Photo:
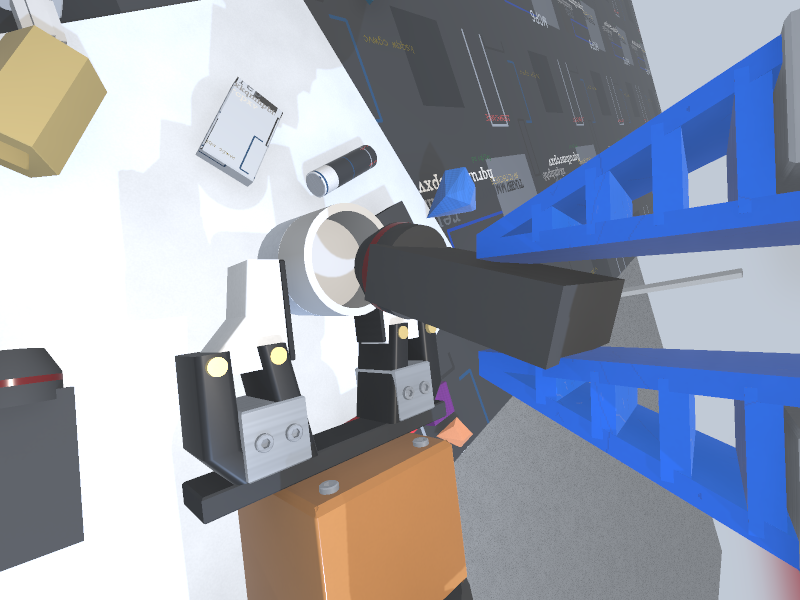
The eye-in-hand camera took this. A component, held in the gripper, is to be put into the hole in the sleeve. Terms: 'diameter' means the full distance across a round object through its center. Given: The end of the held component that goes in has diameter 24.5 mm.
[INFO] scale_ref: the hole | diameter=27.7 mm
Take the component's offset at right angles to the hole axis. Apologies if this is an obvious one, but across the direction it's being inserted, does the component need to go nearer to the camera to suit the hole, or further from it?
nearer
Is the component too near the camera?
No
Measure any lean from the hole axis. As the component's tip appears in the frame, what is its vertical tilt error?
Tip tilted up
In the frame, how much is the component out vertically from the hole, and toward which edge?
1.9 mm, toward the bottom edge
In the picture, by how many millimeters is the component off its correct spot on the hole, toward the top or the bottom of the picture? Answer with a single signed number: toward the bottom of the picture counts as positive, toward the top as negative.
+1.9 mm
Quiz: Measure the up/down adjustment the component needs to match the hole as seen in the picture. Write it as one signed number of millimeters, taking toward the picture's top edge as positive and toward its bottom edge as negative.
+1.9 mm
